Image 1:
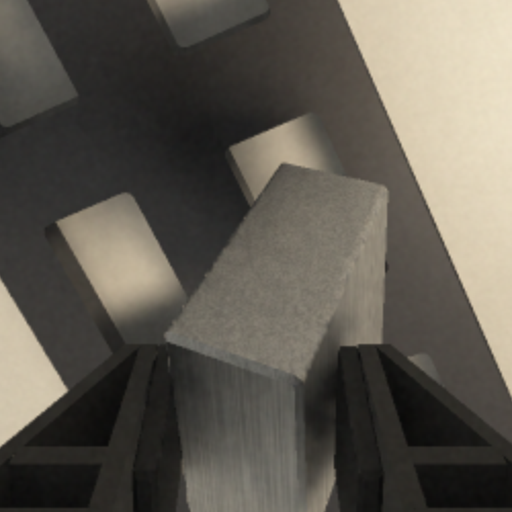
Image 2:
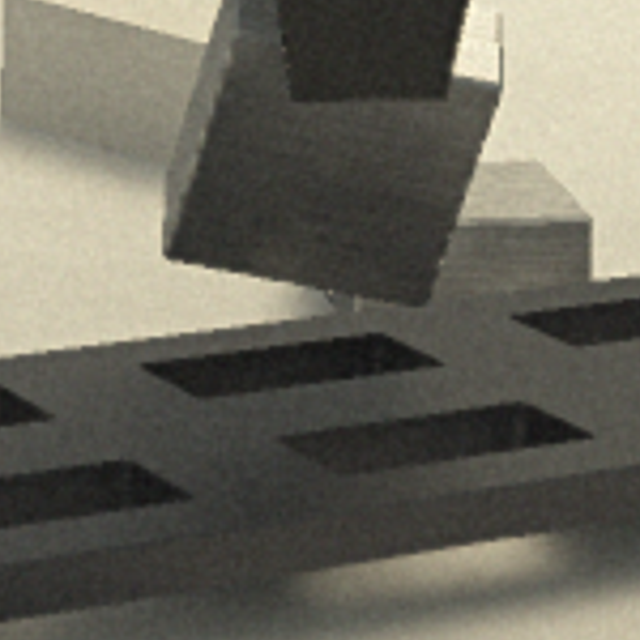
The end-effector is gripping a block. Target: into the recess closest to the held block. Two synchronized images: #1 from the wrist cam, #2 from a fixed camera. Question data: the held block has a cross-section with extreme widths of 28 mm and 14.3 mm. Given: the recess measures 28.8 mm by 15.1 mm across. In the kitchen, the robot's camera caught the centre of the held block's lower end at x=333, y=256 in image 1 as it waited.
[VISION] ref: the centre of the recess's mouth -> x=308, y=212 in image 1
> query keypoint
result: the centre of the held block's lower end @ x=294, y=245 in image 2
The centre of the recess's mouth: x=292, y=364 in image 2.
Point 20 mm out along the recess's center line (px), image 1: x=319, y=289
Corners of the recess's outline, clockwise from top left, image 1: x=222, y=150, x=316, y=109, x=391, y=271, x=300, y=308
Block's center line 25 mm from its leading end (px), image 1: x=256, y=414
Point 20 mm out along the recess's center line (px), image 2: x=296, y=177
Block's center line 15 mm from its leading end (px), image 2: x=332, y=133
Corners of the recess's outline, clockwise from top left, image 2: x=133, y=364, x=380, y=331, x=450, y=365, x=199, y=400
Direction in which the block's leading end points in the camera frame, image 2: [-0.34, 0.81, 0.49]
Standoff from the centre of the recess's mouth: 12 mm
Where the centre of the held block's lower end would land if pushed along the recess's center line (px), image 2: x=292, y=358
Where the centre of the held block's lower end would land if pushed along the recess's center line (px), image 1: x=324, y=212
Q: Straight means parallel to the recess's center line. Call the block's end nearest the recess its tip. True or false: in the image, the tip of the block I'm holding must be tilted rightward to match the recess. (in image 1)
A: False
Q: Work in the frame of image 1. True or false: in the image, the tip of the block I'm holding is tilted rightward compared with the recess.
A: True
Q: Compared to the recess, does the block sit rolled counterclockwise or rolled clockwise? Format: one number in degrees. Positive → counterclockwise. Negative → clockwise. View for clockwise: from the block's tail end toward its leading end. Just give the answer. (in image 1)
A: -25
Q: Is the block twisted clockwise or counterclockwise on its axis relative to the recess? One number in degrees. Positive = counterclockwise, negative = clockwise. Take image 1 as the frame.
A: -25
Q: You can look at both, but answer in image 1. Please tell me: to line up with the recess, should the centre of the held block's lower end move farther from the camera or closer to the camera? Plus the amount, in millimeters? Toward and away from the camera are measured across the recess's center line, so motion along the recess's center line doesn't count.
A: Closer, 1 mm
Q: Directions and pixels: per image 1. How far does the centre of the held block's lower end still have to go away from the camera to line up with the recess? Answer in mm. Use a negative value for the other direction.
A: -1
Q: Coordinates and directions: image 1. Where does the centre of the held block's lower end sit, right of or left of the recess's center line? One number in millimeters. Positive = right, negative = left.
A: 2
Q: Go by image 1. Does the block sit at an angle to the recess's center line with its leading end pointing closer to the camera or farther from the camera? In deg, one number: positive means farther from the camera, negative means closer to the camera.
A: -9
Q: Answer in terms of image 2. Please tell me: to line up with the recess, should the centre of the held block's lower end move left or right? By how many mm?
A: 0 mm
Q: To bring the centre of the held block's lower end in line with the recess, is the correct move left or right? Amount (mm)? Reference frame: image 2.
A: 0 mm
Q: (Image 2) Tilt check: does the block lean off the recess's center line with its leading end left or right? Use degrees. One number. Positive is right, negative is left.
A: -14
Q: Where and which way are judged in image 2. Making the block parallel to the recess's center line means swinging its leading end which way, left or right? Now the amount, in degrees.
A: Right, 14°
